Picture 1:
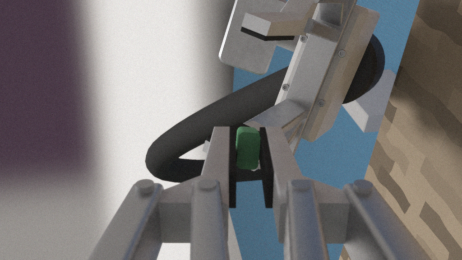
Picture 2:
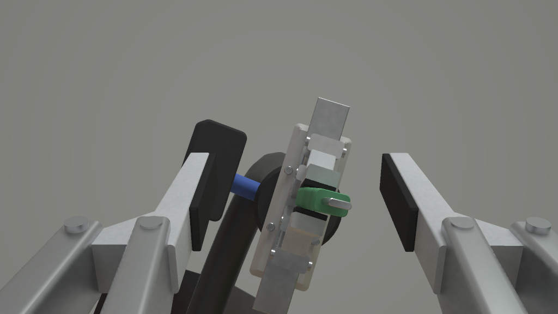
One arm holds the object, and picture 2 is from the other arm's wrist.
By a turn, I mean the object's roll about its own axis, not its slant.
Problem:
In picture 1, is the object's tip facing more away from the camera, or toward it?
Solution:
Away

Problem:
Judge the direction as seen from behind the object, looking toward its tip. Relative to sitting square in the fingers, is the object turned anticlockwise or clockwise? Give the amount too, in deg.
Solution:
4 degrees clockwise
